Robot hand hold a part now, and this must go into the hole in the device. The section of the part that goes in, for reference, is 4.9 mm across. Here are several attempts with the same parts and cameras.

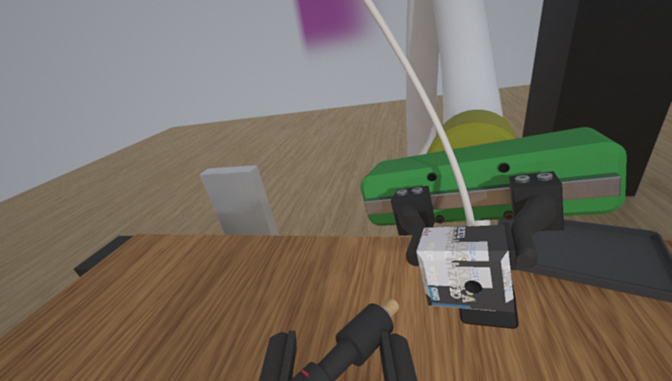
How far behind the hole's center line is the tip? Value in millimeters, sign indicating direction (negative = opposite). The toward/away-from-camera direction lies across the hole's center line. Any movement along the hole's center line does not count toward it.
15
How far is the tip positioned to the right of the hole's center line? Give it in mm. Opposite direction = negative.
-23
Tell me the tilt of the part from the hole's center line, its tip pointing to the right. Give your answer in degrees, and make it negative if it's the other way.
19
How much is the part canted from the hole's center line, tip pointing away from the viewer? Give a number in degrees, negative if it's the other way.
-1

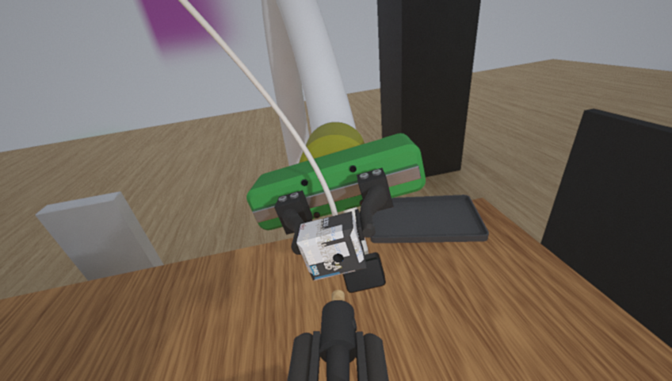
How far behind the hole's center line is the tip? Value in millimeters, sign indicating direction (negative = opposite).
0
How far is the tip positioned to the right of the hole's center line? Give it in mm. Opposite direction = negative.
0
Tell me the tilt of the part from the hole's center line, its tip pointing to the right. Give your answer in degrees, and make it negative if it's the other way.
0
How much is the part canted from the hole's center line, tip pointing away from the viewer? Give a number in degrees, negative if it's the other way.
0

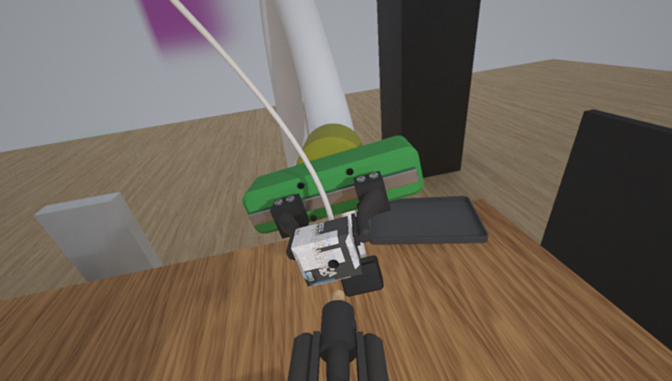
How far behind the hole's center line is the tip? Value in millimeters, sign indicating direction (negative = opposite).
-1
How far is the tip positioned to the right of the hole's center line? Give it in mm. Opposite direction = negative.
2
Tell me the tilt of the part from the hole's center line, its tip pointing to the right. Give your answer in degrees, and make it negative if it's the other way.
0
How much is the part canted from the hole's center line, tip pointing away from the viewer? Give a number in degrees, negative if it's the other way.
0

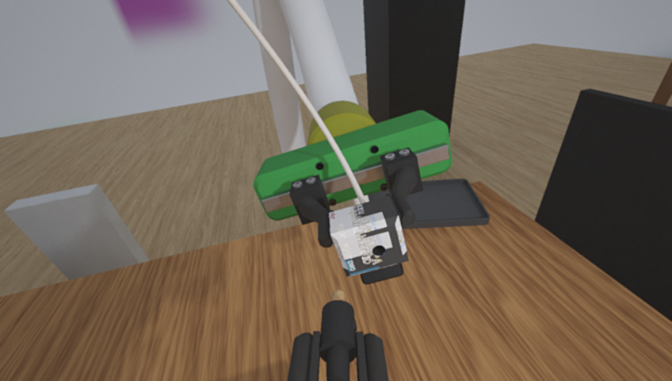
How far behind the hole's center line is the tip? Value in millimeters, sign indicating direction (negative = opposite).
10
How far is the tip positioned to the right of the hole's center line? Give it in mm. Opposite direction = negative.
-18
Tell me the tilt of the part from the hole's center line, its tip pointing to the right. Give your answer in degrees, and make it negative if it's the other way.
3
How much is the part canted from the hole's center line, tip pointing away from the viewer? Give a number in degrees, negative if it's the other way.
3
